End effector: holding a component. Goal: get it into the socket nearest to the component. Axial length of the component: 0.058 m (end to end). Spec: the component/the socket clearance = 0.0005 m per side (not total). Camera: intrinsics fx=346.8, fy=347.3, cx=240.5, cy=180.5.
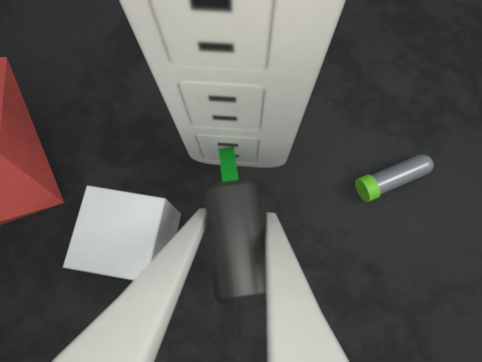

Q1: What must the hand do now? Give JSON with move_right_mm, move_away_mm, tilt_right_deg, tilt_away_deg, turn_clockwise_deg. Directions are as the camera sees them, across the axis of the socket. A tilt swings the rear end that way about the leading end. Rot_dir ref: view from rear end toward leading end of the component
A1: {"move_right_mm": 0.5, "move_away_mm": -1.8, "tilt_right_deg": -11, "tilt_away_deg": 1, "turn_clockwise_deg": 1}

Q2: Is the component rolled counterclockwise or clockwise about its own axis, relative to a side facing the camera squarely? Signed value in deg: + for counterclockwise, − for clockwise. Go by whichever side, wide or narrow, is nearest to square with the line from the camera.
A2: 1.3

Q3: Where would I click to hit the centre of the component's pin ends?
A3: (227, 153)

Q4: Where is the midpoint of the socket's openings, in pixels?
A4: (228, 150)

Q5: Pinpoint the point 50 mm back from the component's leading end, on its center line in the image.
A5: (243, 277)

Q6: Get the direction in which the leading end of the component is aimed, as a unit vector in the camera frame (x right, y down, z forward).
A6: [-0.13, -0.95, 0.27]

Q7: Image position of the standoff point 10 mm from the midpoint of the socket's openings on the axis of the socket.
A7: (226, 173)

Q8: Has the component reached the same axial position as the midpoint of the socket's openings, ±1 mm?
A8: yes

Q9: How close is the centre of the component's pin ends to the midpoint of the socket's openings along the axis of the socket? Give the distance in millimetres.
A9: 1 mm

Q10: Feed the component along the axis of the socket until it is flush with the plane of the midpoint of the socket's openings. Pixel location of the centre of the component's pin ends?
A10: (227, 151)

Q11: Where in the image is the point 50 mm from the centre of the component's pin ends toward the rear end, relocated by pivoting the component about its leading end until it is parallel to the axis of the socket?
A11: (216, 278)
